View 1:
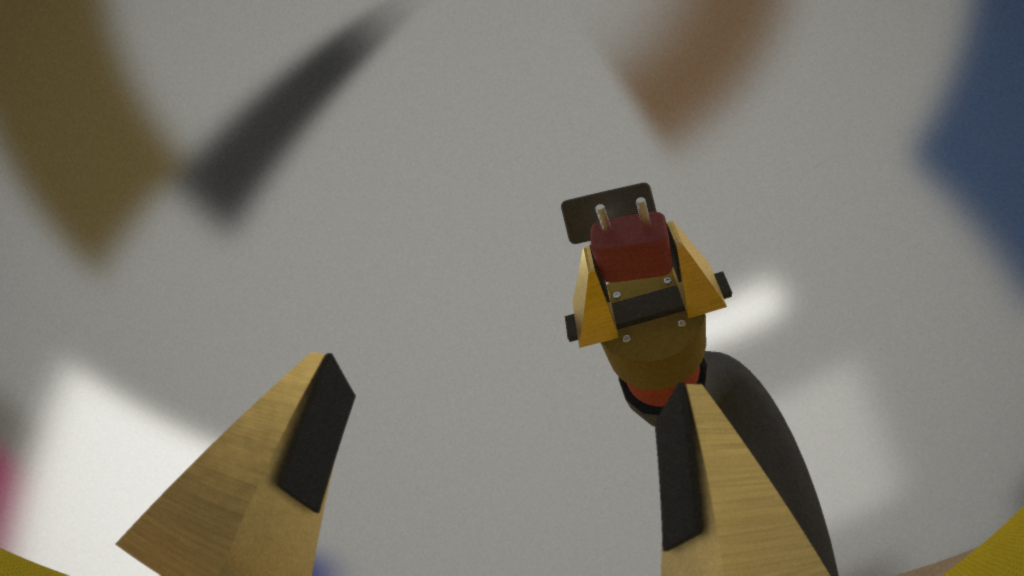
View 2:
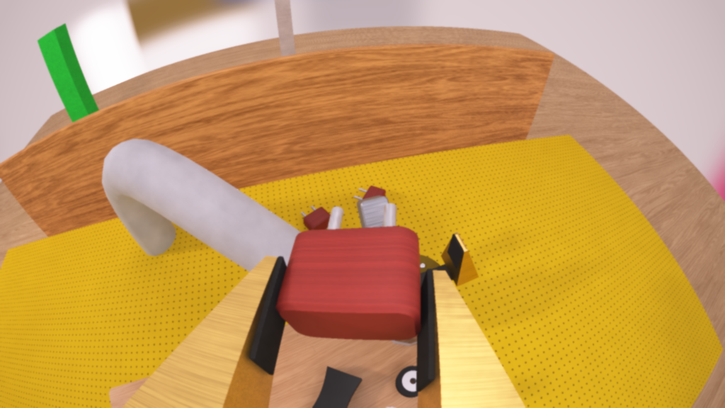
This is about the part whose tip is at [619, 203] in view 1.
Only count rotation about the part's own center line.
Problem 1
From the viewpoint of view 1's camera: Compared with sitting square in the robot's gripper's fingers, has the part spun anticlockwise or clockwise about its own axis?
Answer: clockwise
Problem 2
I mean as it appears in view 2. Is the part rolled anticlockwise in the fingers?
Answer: yes
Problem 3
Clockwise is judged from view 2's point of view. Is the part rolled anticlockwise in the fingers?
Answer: yes
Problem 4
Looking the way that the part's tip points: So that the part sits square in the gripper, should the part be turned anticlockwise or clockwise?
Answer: clockwise
